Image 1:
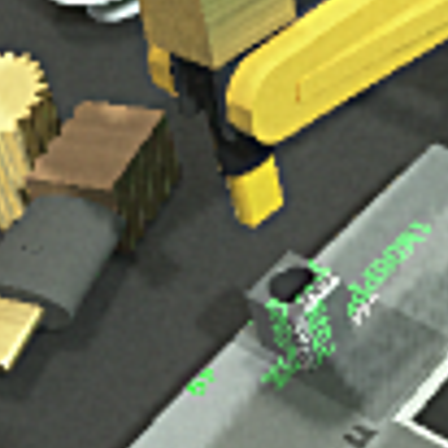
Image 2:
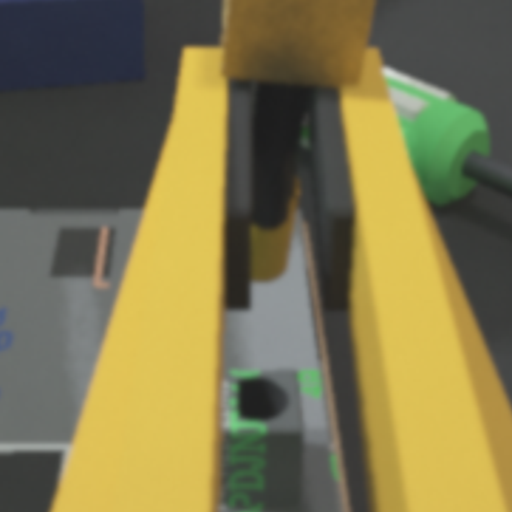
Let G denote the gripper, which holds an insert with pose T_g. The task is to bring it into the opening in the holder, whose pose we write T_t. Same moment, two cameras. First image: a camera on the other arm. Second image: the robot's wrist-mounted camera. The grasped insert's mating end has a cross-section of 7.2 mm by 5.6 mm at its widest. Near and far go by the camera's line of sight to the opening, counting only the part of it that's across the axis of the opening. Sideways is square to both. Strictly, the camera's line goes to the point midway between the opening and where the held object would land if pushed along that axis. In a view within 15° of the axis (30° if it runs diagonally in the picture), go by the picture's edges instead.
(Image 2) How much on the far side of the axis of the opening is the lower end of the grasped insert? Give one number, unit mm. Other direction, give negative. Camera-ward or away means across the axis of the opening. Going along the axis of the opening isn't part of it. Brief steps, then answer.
Image 2: tip at (258, 263), opening at (256, 398)
Image 1: tip at (259, 210), opening at (292, 283)
Let g be the gap along the axis, d the offset away from image 2's camera, and s the offset to the right in image 2
s ≈ -0.4 mm
In image 2 it looks 15.5 mm out along the axis: 0.73 g + 0.68 d = 15.5
In image 1 it looks 11.5 mm out along the axis: 0.7 g - 0.41 d + 0.58 s = 11.5
Solving: g = 18.5 mm, d = 2.9 mm
So: 2.9

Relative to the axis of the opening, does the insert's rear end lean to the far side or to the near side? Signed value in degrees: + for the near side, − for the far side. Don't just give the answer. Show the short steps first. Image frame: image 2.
If it were straight, the insert would be seen about 54° from end-on
It's seen about 50° from end-on
Its rear end leans 54 - 50 = 4° to the near side, so its tip points to the far side
So: 4

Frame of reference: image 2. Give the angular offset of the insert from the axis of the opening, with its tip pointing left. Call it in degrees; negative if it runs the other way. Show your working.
Tip at (258, 263)
30 mm back along its center line: (288, 46)
If it were straight, that would be at (266, 36)
The difference has a component of 22.4 px right
At about 9.36 px/mm, that's 22.4 / 9.36 = 2.4 mm
Its rear end leans asin(2.4 / 30) = 5° that way, so its tip points left
So: 5
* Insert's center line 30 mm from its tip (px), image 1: (220, 29)
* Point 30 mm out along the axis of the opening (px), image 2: (264, 195)
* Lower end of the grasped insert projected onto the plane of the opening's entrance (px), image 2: (254, 381)
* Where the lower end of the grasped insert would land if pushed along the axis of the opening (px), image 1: (281, 296)

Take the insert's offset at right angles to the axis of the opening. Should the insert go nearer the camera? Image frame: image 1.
No
